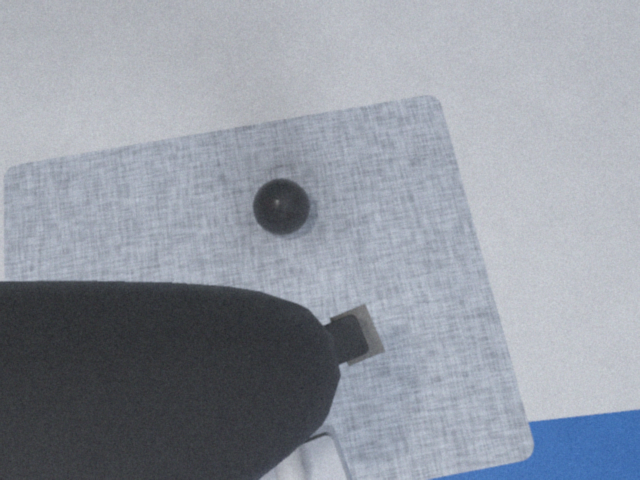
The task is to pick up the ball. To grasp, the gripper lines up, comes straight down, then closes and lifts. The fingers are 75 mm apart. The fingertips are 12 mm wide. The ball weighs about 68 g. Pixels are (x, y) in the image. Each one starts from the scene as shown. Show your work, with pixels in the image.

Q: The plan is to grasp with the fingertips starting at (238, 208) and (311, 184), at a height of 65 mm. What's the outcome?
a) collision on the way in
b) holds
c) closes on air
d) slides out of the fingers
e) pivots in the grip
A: Way in: clear.
Between the pads: nothing. They close 5 mm short of it.
Answer: c

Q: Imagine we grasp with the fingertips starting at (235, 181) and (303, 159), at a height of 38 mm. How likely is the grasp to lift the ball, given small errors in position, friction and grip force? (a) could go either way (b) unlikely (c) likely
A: Way in: clear.
Between the pads: nothing. They close 5 mm to the side of it.
Answer: b

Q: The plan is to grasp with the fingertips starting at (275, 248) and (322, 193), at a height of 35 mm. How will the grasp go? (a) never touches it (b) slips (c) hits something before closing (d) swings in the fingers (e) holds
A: Way in: clear.
The fingers overlap it by 18 mm from their tips.
They meet a corner or a slope.
That's too steep for friction to hold.
Answer: b

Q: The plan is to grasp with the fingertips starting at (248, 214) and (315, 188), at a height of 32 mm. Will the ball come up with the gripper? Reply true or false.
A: Way in: clear.
The fingers overlap it by 28 mm from their tips.
Width at the pads: 59 mm
Once gripped, the pads press on it about 10° from head-on.
Weight: about 68 g
Center of mass: (281, 207), 5 mm horizontally from the middle of where it's gripped
The pads can hold that.
Answer: true

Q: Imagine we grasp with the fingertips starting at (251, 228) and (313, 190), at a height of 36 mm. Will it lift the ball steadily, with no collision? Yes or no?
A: Way in: clear.
The fingers overlap it by 24 mm from their tips.
Width at the pads: 57 mm
Once gripped, the pads press on it about 10° from head-on.
Weight: about 68 g
Center of mass: (281, 207), 5 mm horizontally from the middle of where it's gripped
The pads can hold that.
Answer: Yes

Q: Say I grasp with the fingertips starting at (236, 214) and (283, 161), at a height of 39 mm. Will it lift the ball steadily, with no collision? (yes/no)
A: Way in: clear.
The fingers overlap it by 10 mm from their tips.
They meet a corner or a slope.
That's too steep for friction to hold.
Answer: no

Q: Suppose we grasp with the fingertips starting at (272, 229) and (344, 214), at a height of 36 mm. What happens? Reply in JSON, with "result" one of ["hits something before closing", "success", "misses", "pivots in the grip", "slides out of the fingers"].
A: Way in: a finger hits the ball at (269, 220).
Answer: {"result": "hits something before closing"}

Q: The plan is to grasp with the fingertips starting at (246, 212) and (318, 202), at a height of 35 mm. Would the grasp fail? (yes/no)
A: Way in: clear.
The fingers overlap it by 25 mm from their tips.
Width at the pads: 57 mm
Once gripped, the pads press on it about 10° from head-on.
Weight: about 68 g
Center of mass: (281, 207), 2 mm horizontally from the middle of where it's gripped
The pads can hold that.
Answer: no
